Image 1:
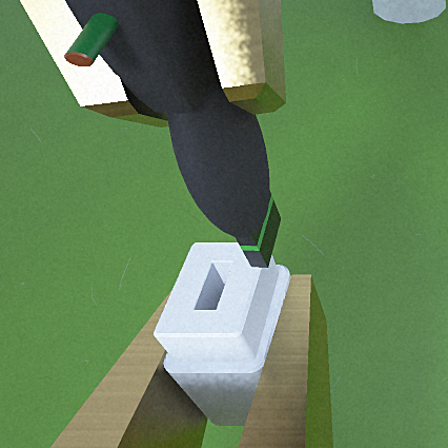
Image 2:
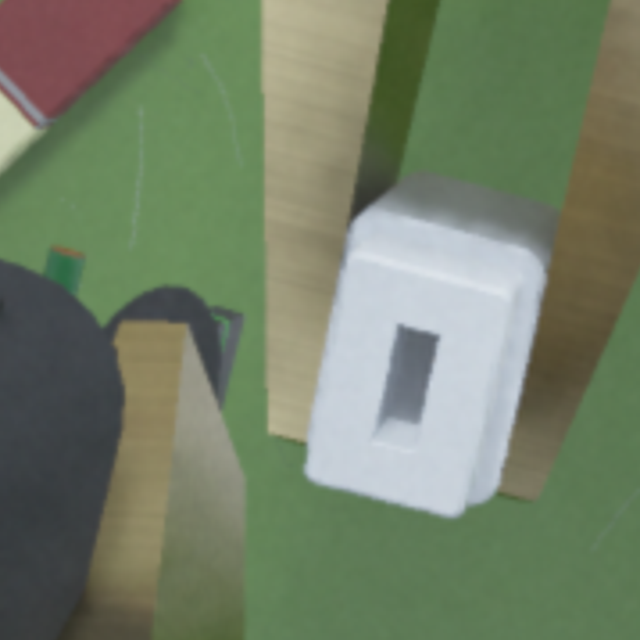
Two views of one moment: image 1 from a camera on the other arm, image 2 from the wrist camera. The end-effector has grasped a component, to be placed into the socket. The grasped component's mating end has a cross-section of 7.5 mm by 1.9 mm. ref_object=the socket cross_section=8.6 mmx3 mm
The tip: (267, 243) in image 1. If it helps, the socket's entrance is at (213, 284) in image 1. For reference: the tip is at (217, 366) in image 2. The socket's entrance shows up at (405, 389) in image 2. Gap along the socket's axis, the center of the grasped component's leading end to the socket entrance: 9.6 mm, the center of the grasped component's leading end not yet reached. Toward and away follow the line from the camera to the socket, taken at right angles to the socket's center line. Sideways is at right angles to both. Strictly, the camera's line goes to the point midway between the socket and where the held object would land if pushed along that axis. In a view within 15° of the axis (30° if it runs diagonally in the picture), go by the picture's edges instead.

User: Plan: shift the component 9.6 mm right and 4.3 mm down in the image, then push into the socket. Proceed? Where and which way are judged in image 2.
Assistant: Not yet. Tilt the component's tail end 7° down in the image, pivoting on its tip. Then make that move, and push it straight in.
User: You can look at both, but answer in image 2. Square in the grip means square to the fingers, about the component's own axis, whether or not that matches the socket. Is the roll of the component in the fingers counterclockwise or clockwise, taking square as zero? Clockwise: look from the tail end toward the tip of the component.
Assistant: Clockwise
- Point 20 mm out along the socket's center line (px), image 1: (144, 161)
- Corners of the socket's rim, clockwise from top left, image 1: (212, 261), (232, 261), (215, 309), (193, 309)
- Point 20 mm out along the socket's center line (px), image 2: (336, 490)
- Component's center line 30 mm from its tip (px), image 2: (18, 470)
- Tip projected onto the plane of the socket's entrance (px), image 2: (260, 327)
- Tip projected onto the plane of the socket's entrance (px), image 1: (287, 293)
